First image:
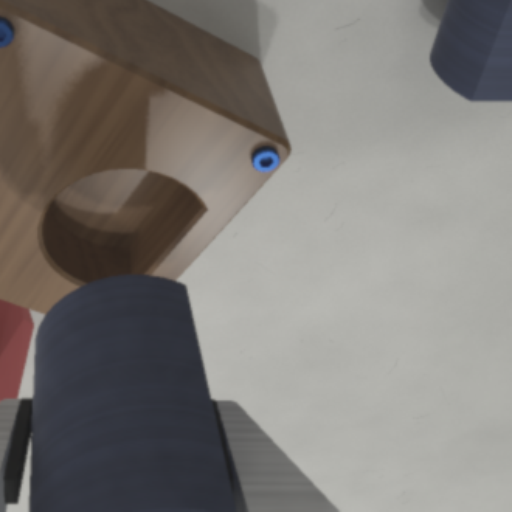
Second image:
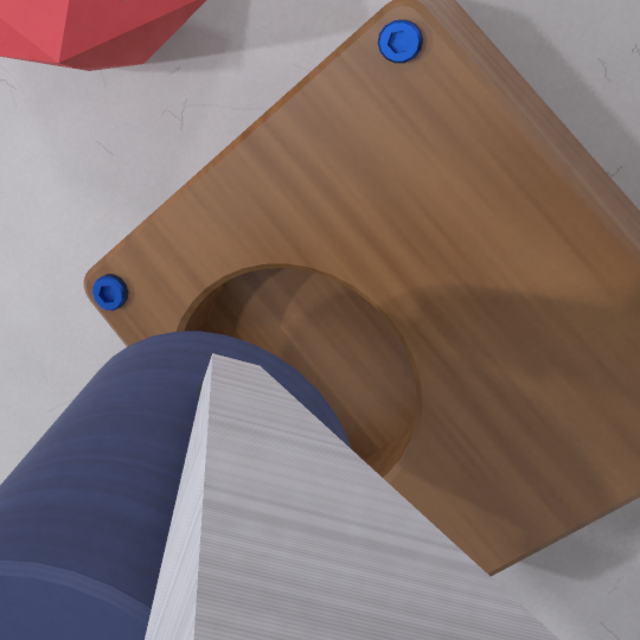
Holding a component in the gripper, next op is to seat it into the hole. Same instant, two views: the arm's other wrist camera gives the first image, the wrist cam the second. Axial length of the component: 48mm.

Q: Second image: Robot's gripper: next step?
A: Swing the component's rear end 4° left and 4° up in the image, pivoting on its leading end. Roll it 30° clockwise, as seen from its rear end. Move the component 0.0028 m right and 0.0009 m down in the image. Then push it straight in.
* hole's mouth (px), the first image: (125, 236)
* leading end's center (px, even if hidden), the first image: (129, 342)
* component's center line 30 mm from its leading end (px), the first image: (143, 475)
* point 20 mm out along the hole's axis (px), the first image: (128, 302)
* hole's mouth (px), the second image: (289, 389)
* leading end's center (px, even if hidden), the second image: (211, 462)
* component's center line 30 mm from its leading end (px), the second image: (132, 616)
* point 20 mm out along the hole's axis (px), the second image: (250, 445)
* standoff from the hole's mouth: 0.0283 m
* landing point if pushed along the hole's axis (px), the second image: (273, 381)
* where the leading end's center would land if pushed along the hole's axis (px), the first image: (124, 245)
